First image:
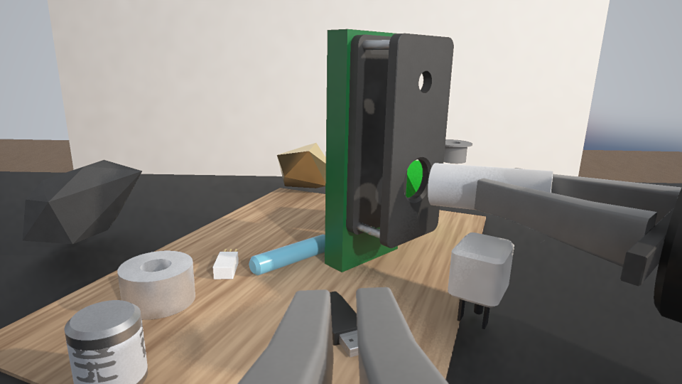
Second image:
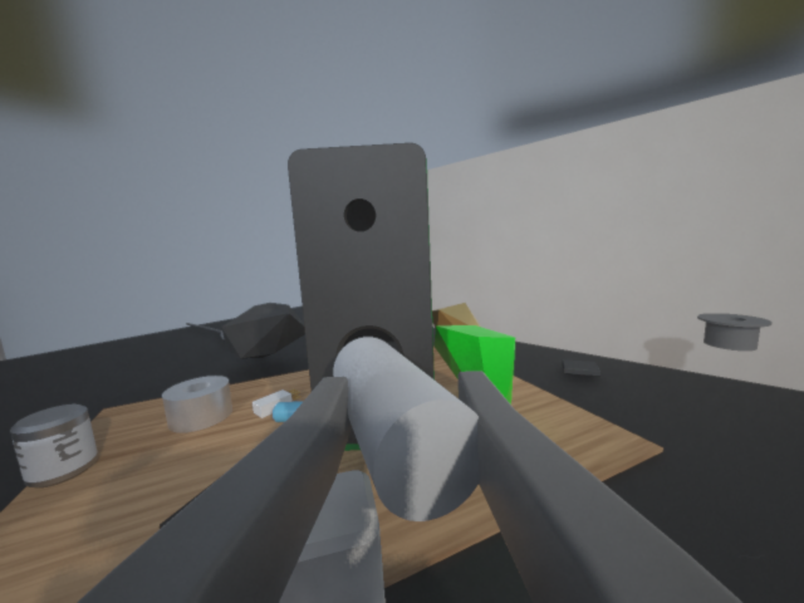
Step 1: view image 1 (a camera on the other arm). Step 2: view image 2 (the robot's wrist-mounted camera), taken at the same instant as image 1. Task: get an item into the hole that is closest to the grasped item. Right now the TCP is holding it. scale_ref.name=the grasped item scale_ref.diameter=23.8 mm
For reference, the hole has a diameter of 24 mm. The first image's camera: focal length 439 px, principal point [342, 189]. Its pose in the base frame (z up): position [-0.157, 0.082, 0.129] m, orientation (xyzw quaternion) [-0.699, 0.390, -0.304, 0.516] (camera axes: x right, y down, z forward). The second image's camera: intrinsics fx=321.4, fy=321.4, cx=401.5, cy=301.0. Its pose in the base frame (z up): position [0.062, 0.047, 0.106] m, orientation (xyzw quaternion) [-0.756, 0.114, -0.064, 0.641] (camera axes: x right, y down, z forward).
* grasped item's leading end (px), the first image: [433, 184]
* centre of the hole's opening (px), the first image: [418, 180]
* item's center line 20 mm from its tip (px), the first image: [469, 187]
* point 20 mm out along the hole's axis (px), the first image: [447, 187]
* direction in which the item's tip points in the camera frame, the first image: [-0.89, -0.09, 0.44]
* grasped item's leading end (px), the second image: [366, 369]
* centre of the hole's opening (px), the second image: [369, 358]
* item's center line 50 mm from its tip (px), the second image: [415, 435]
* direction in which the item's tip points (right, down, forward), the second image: [-0.32, -0.09, 0.94]
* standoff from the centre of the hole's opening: 10.7 mm
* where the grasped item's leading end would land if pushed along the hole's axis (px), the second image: [369, 359]
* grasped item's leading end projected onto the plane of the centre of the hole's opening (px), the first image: [418, 180]
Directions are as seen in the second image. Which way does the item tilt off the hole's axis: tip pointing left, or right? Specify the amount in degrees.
left, 17 deg
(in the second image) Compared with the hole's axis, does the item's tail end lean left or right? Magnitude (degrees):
right, 17 deg
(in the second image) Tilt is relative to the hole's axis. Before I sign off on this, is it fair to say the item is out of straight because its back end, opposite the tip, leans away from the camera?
No
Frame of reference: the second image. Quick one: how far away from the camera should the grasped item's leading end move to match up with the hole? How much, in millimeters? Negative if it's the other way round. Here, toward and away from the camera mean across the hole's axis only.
-0.1
